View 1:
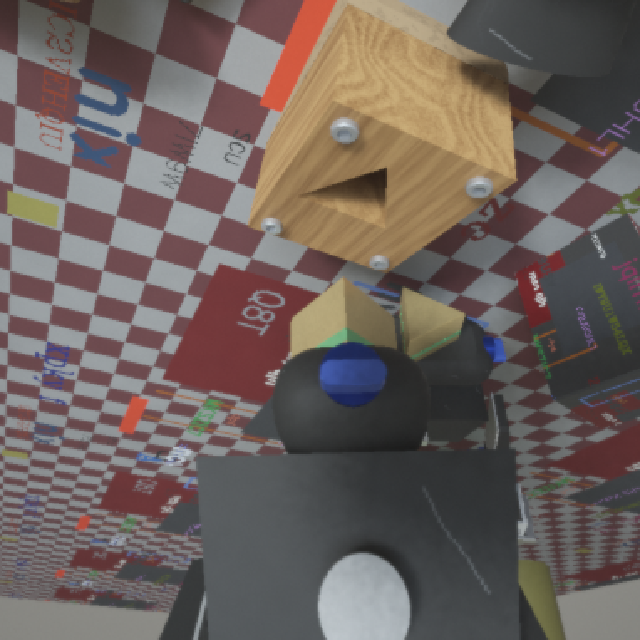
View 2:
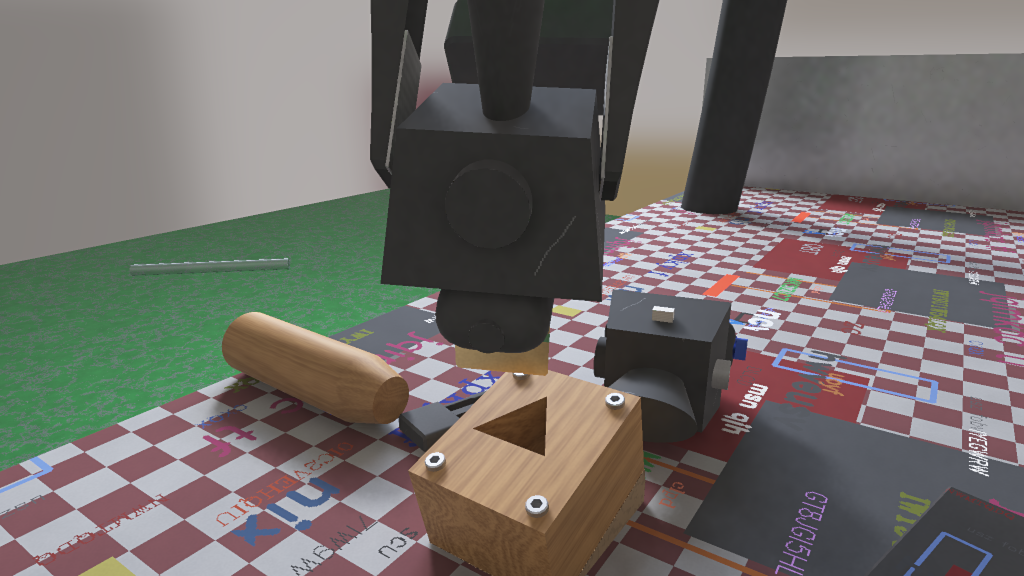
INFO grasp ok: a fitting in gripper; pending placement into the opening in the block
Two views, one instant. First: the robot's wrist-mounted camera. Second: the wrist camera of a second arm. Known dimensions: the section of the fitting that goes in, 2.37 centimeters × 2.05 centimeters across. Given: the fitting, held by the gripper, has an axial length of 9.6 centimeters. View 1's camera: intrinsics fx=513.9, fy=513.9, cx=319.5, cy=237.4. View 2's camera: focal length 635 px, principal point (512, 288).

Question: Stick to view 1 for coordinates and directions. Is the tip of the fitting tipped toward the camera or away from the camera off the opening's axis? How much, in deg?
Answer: 0.6 deg away
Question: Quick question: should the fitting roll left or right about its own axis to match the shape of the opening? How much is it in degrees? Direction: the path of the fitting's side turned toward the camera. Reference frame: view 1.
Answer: 26.0 deg right
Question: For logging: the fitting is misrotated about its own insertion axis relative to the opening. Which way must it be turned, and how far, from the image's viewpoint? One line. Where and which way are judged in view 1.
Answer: clockwise 26.0 degrees
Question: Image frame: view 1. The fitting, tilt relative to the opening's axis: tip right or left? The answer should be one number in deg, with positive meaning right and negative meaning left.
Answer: -8.4
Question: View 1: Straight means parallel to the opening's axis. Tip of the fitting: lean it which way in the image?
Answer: Right
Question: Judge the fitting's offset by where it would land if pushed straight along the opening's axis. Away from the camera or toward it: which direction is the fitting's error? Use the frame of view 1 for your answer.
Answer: Away from the camera.
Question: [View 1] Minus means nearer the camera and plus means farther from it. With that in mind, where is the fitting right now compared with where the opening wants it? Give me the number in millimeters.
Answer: +2.4 mm
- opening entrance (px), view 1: (356, 198)
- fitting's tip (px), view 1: (342, 303)
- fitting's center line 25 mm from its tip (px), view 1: (348, 423)
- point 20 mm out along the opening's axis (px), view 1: (347, 272)
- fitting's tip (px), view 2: (505, 356)
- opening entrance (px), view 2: (521, 425)
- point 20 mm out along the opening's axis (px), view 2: (511, 370)
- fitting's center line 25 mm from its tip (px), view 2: (505, 274)
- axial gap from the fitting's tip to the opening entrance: 26.6 mm
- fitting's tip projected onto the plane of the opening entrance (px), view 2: (518, 431)
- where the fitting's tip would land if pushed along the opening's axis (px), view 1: (353, 204)
